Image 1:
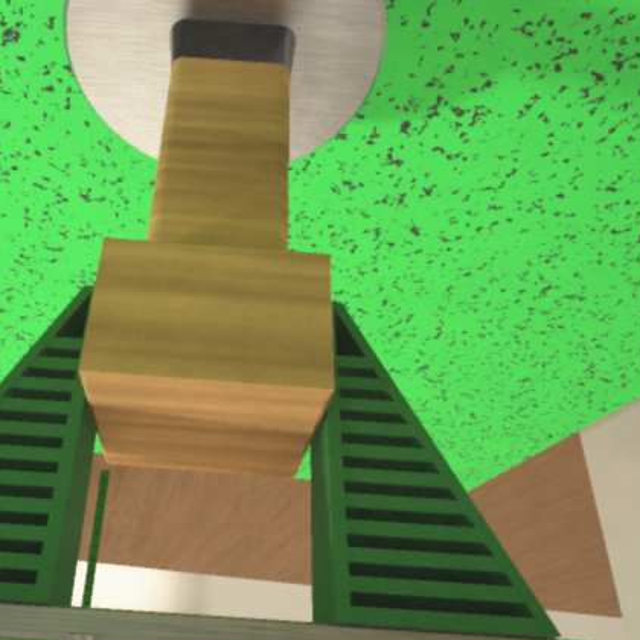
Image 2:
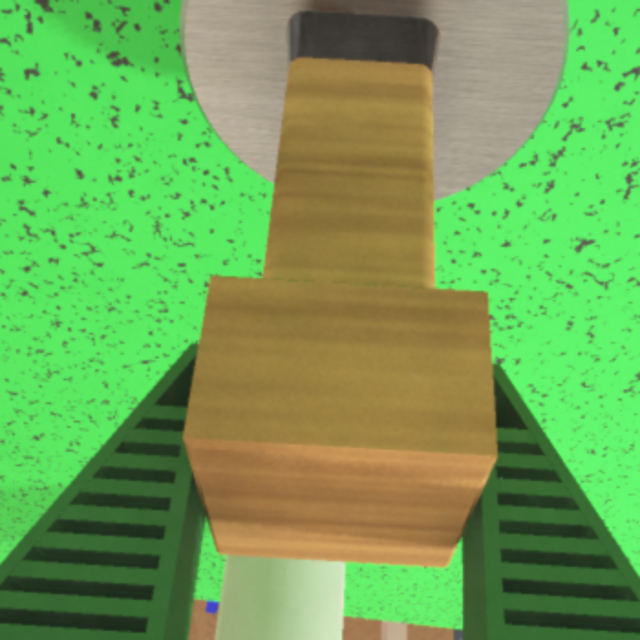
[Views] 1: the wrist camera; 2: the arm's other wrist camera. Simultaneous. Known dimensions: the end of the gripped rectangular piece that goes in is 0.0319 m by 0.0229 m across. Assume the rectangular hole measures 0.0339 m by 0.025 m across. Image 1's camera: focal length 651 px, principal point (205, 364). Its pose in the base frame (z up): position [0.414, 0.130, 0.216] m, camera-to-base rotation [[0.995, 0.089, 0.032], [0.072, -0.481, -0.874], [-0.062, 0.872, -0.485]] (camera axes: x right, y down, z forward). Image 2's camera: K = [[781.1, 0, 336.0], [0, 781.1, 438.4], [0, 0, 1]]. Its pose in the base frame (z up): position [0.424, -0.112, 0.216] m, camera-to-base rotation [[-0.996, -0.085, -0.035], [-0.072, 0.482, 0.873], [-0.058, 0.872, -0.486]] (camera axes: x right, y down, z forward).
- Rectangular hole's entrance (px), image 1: (231, 64)
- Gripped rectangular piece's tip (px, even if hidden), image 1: (229, 94)
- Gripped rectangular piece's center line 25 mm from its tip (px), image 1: (224, 157)
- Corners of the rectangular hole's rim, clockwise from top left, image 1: (172, 19), (296, 27), (283, 103), (173, 96)
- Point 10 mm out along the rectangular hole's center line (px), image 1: (229, 87)
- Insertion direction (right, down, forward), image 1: [0.06, -0.87, 0.49]
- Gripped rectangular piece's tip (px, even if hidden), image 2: (358, 102)
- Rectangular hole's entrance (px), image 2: (360, 66)
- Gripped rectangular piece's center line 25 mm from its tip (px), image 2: (354, 179)
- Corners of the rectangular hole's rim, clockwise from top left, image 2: (288, 11), (439, 21), (425, 115), (291, 106)
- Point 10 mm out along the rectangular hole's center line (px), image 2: (359, 94)
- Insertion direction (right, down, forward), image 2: [0.06, -0.87, 0.49]
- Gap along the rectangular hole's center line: 13.0 mm
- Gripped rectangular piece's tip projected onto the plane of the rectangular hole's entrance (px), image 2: (360, 66)
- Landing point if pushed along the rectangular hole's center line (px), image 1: (231, 64)
